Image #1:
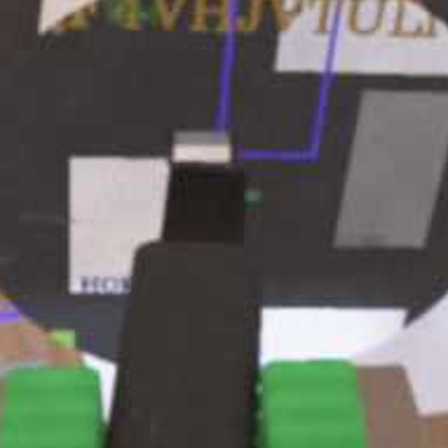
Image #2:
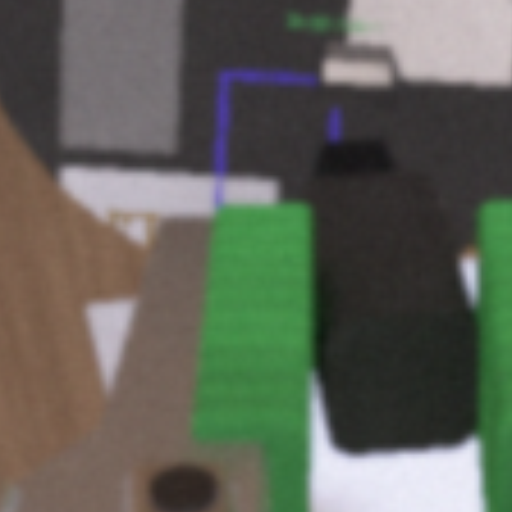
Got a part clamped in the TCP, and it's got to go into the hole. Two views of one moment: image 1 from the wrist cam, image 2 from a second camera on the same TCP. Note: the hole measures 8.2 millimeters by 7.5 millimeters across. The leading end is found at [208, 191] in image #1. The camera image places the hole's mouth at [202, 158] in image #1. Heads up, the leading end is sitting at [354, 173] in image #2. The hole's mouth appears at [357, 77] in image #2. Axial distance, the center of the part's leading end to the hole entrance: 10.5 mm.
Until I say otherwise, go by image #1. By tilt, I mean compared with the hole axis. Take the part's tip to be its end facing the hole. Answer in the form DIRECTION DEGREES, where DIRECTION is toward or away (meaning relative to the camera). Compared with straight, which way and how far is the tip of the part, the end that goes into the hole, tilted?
toward 4
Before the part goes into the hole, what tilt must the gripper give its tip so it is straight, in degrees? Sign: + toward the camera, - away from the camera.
-4°
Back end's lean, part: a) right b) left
b
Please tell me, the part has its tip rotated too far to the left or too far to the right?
Too far to the right.
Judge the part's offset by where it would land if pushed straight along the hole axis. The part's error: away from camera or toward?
Toward the camera.
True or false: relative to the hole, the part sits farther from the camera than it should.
False
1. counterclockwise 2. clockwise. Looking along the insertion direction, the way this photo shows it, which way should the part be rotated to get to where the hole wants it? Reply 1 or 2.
2
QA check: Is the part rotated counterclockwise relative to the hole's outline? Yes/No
Yes
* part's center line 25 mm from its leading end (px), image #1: [188, 400]
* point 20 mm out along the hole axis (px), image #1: [212, 288]
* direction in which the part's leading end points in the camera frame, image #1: [0.06, -0.66, 0.75]
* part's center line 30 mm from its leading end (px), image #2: [394, 346]
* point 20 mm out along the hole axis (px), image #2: [353, 189]
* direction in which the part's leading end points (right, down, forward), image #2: [-0.13, -0.36, 0.92]
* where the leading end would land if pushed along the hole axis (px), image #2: [356, 115]
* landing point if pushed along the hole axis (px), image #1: [203, 128]
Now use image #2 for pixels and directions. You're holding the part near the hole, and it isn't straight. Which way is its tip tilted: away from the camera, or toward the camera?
away
